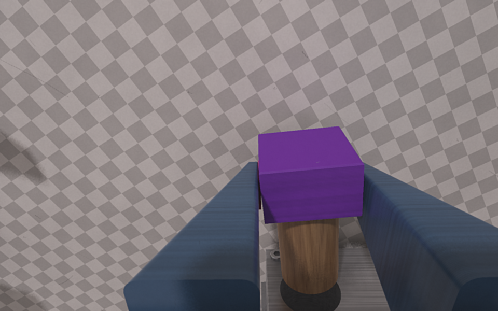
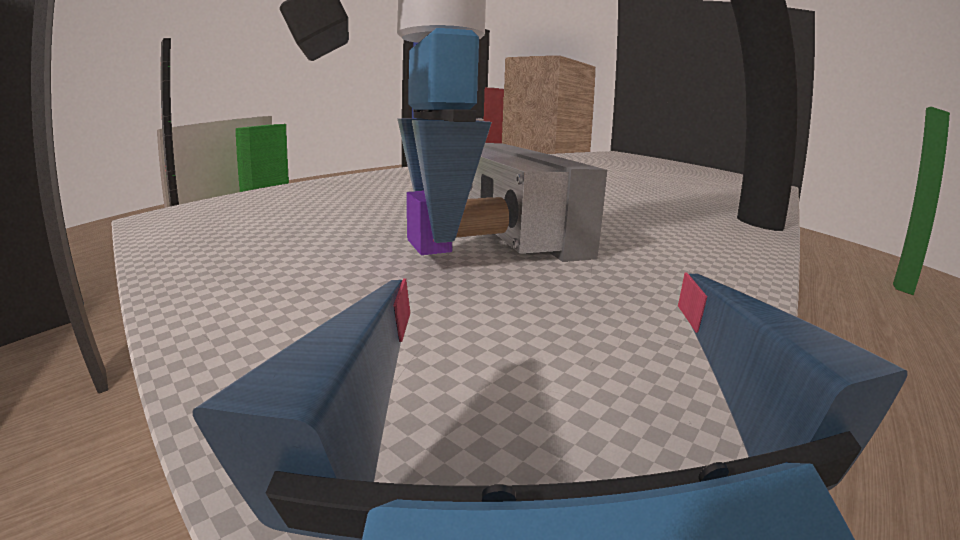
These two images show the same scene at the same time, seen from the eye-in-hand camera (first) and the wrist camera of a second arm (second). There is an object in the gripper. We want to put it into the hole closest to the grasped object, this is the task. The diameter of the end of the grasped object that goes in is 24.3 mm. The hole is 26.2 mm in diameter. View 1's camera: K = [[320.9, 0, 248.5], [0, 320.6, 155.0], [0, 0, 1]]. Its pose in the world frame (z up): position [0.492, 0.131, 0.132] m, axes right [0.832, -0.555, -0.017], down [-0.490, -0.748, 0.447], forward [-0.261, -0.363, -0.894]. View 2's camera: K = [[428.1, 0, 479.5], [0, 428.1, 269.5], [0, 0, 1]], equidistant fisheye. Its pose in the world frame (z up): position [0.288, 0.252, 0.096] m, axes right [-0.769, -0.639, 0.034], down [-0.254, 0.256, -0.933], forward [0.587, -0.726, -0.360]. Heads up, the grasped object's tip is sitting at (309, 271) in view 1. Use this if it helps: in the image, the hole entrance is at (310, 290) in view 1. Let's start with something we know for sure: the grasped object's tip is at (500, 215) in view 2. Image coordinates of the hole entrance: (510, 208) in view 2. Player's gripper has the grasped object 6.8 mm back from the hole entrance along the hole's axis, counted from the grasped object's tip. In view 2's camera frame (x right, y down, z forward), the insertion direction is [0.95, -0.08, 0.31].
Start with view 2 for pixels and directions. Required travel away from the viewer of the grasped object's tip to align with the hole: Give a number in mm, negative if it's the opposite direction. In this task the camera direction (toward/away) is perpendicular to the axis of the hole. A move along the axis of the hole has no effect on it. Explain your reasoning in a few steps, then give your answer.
View 2: leading end at (500, 215), hole at (510, 208)
View 1: leading end at (309, 271), hole at (310, 290)
Let g be the gap along the axis, d the offset away from view 2's camera, and s the offset downward in view 2
s ≈ 4.1 mm
In view 2 it looks 6.7 mm out along the axis: 0.92 g + 0.38 d = 6.7
In view 1 it looks -0.9 mm across the axis (right is positive): 0.9 d - 0.44 s = -0.9
Solving: g = 6.9 mm, d = 1.0 mm
So: -1.0

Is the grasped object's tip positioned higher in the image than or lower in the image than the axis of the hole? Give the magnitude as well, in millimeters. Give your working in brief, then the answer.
Leading end at (500, 215), hole at (510, 208)
Gap along the axis ≈ 6.8 mm
Pushed straight in, it lands at (510, 214)
Its miss has a component of 6.0 px toward the bottom of the picture
Scale that way ≈ 1.48 px/mm
Offset = 6.0 / 1.48 = 4.1 mm
So: lower, 4.1 mm

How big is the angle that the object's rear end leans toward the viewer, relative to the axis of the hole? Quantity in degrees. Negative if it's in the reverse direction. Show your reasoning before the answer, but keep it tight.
If it were straight, the object would be seen about 69° from end-on
It's seen about 64° from end-on
Its rear end leans 69 - 64 = 5° toward the viewer, so its leading end points away from the viewer
So: 5
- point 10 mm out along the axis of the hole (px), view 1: (311, 273)
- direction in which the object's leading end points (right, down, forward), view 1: [0.12, 0.89, 0.44]
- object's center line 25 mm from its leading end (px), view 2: (466, 217)
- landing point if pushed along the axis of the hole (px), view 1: (308, 282)

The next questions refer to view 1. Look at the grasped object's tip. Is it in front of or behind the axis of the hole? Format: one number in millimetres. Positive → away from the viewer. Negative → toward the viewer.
4.1

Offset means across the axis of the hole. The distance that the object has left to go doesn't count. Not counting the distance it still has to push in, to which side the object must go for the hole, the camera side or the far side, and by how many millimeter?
To the camera side, 4.1 mm.
